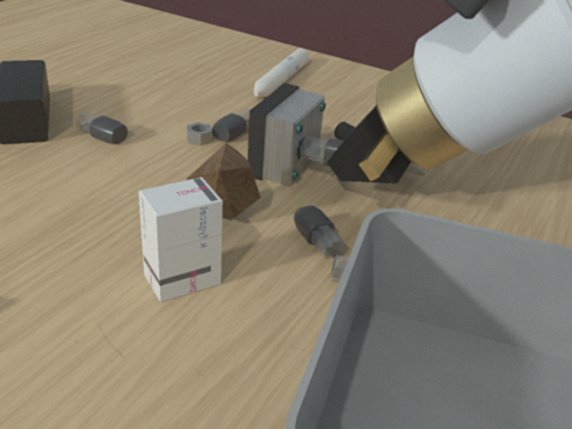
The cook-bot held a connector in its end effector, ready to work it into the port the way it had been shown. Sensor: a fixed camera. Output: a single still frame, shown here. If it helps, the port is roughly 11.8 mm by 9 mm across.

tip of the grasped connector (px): (302, 146)
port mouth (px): (300, 148)
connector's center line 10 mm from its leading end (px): (318, 150)
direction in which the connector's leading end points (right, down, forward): [-0.94, -0.24, 0.23]
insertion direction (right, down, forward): [-0.91, -0.29, 0.31]
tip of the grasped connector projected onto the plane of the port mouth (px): (301, 146)
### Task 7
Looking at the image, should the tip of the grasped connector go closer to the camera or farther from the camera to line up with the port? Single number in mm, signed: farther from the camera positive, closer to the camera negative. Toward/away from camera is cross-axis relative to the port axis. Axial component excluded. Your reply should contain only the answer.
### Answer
-0.6
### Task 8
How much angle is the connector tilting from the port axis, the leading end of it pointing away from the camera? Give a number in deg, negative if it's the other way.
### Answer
-5
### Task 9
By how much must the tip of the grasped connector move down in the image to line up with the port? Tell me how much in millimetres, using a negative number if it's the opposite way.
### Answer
+1.6
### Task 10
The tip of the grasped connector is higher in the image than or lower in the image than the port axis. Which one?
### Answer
higher
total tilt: 5°
